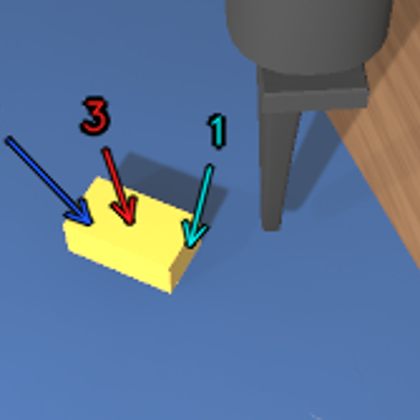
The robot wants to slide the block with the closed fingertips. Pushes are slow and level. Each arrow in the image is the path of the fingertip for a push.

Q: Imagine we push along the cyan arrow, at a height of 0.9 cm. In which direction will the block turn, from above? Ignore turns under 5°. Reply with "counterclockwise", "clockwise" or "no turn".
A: clockwise
